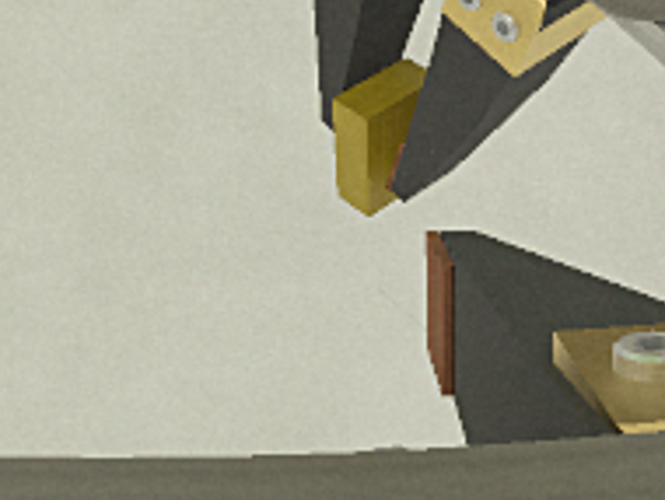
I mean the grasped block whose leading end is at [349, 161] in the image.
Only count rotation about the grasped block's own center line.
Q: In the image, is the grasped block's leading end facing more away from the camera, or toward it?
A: Toward

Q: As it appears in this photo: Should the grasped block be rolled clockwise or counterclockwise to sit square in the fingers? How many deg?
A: 19 degrees clockwise
